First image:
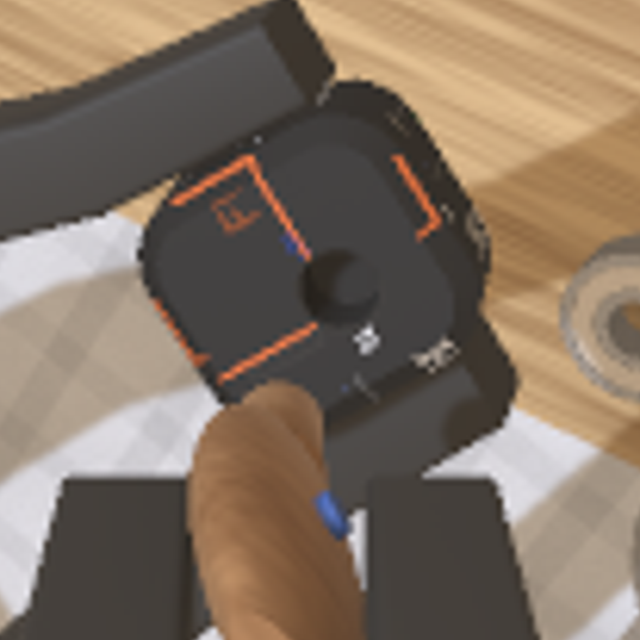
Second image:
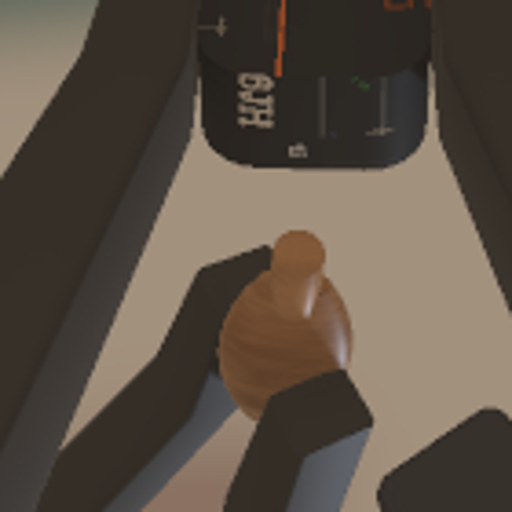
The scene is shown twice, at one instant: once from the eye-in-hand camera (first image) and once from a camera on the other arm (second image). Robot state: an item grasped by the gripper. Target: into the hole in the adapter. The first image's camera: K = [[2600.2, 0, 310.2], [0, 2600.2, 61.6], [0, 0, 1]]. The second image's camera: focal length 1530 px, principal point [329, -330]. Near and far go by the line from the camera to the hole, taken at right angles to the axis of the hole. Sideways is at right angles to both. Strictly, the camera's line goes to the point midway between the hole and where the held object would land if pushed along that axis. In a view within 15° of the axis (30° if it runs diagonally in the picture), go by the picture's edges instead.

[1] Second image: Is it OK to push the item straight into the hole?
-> No. Swing the item's rear end 4.7 degrees right and 6.9 degrees towards the camera, pivoting on its leading end. Shift the item 1.1 mm away from the camera. Then slide it straight in.
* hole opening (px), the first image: [338, 290]
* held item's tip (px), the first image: [278, 422]
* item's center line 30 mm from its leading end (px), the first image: [278, 592]
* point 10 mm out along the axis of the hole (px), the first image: [324, 327]
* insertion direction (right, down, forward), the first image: [0.13, -0.22, 0.97]
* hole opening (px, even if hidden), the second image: [301, 73]
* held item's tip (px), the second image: [299, 252]
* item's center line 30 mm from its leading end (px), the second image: [282, 370]
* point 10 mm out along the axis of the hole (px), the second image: [301, 133]
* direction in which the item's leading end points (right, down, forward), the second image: [0.09, -0.78, -0.62]
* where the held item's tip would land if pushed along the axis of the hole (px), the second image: [298, 80]
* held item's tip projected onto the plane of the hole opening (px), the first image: [329, 299]
